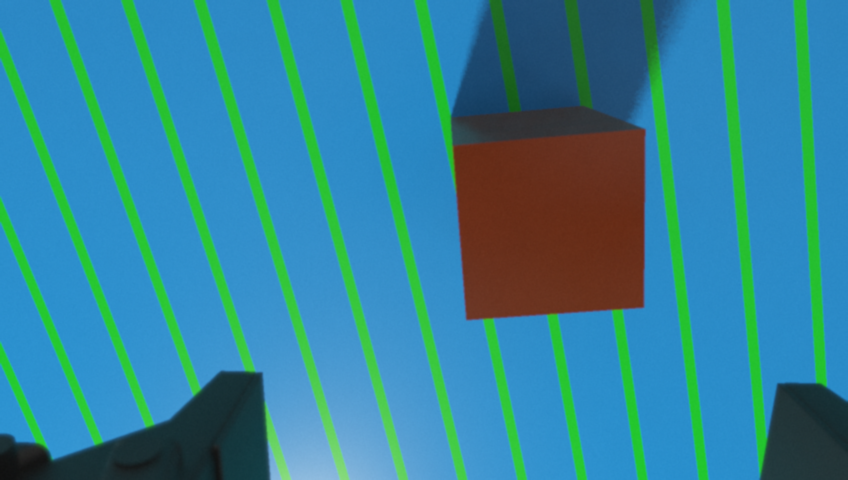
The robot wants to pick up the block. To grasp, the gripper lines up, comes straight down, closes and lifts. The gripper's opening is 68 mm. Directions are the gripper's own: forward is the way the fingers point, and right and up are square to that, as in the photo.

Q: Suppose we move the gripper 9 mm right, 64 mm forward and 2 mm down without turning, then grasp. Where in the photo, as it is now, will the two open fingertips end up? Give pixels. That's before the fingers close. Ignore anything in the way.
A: (379, 293) and (668, 298)

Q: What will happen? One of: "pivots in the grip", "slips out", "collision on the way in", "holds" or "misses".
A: holds
